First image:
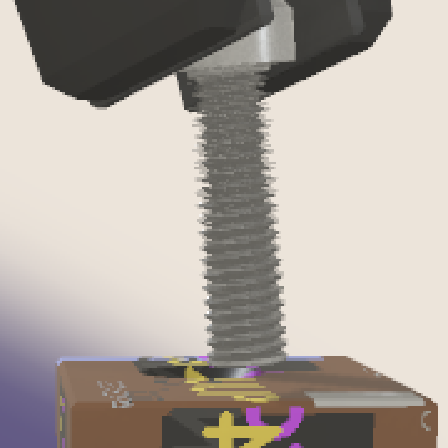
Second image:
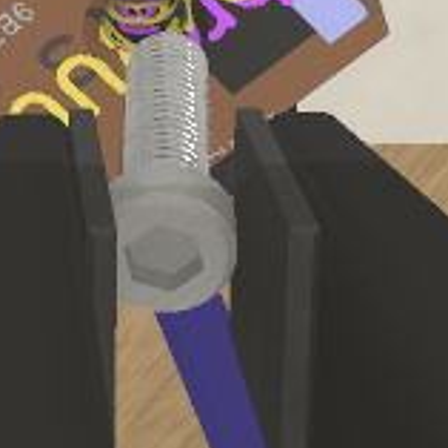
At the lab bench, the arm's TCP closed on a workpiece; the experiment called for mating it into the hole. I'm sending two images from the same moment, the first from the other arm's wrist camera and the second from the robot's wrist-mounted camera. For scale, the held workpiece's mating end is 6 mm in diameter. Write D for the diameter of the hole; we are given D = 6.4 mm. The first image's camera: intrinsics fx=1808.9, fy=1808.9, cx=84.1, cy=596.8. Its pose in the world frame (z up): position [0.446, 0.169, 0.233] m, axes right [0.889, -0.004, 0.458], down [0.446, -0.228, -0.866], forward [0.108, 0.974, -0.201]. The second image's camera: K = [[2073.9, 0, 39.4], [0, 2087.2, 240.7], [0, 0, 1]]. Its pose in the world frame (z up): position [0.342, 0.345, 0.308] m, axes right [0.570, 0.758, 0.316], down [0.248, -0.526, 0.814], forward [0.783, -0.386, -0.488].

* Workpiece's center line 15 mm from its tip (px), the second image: [165, 176]
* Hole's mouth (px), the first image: [202, 372]
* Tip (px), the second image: [168, 65]
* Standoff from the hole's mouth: 1 mm
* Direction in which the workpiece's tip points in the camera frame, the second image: [0.06, -0.57, 0.82]
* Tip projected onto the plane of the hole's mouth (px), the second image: [167, 59]
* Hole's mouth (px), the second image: [145, 27]
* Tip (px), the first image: [247, 362]
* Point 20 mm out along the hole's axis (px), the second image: [164, 189]
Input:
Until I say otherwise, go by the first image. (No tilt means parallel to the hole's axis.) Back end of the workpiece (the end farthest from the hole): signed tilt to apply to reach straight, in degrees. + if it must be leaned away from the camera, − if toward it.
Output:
2°
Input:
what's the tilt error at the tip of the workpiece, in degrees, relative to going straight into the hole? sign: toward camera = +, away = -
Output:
-2°
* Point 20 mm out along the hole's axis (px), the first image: [205, 85]
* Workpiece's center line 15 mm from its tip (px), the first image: [233, 148]
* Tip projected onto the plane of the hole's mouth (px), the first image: [247, 372]
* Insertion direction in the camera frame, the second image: [-0.02, -0.61, 0.80]
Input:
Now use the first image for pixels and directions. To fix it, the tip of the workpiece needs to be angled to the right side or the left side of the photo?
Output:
It needs to be angled to the left side.
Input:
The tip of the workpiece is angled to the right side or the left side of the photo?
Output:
It is angled to the right side.
